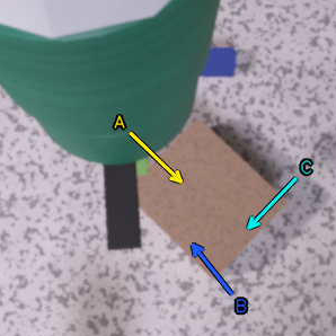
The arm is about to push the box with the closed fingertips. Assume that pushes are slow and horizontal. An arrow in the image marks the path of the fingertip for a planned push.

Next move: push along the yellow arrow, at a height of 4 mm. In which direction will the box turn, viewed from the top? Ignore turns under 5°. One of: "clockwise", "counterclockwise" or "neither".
neither
